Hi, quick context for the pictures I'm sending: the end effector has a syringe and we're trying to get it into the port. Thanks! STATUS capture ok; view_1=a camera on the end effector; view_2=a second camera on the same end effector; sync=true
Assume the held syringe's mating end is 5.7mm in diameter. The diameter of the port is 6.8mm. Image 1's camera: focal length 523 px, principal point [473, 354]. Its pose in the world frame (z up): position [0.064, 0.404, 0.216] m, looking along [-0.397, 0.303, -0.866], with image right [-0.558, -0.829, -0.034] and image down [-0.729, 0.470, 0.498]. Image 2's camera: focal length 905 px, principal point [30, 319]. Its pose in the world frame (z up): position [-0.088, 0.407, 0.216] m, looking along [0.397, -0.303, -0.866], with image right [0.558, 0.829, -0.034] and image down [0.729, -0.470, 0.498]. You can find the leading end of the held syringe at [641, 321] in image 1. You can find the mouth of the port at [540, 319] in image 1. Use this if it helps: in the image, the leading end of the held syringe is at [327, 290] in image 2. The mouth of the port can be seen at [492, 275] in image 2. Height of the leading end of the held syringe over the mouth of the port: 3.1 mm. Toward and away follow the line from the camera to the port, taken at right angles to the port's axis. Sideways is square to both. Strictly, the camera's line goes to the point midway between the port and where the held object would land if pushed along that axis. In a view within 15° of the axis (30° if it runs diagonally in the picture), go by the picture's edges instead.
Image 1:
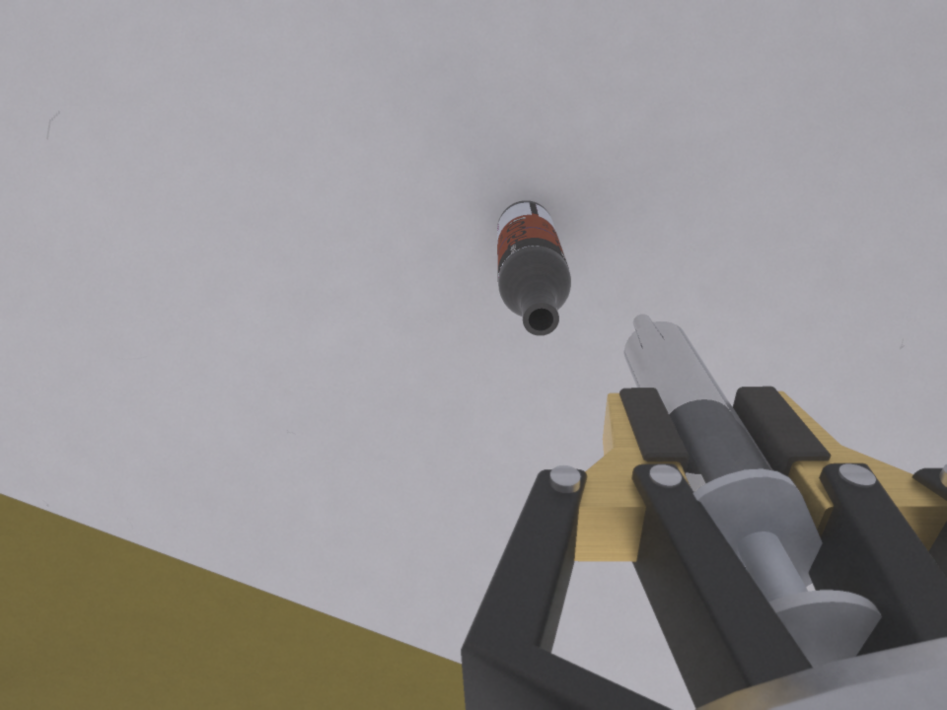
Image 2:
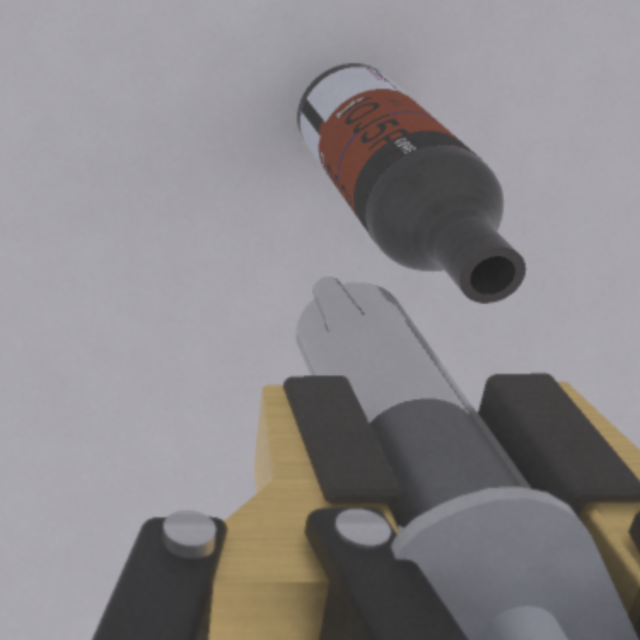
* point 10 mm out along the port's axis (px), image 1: [543, 336]
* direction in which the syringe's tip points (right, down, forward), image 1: [0.02, -0.54, 0.84]
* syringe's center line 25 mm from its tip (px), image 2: [372, 370]
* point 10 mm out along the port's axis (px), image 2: [520, 306]
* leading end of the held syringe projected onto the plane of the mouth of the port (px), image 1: [638, 316]
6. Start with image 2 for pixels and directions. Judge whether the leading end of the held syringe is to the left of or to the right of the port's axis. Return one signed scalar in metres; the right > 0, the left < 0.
-0.021
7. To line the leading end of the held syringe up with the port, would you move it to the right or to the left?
right
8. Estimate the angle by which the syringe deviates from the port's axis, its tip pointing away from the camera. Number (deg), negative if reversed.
3
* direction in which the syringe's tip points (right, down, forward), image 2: [0.05, -0.45, 0.89]
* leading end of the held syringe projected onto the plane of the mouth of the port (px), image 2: [322, 280]
